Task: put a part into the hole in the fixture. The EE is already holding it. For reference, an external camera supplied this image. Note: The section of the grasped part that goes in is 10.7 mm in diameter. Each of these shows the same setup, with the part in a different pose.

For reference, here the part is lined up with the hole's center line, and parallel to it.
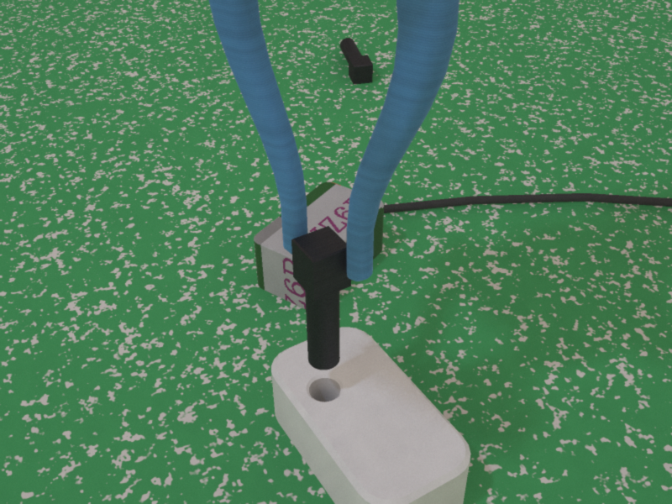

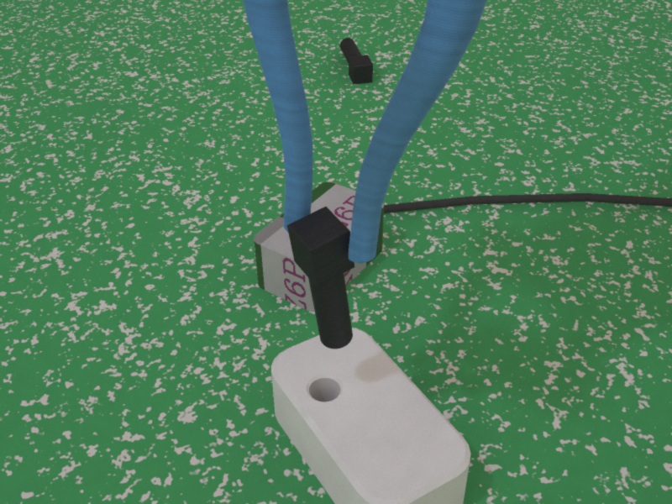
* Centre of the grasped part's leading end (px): x=336, y=335
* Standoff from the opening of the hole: 26.1 mm
